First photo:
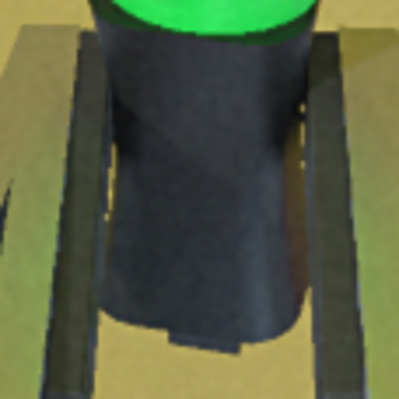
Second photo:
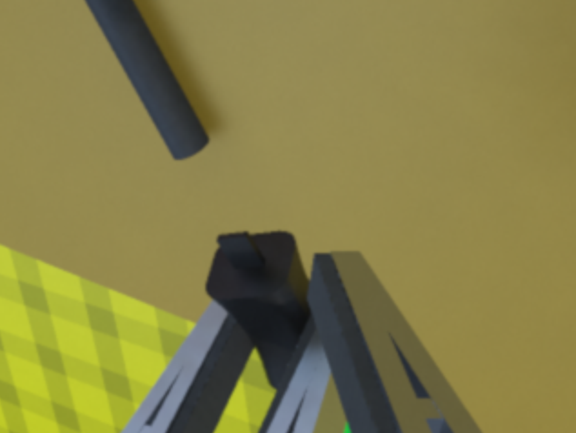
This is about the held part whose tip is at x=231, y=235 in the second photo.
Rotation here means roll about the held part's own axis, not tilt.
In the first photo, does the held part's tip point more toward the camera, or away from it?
Away
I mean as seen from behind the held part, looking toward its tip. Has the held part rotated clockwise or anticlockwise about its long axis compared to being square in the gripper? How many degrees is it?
Clockwise, 13 deg
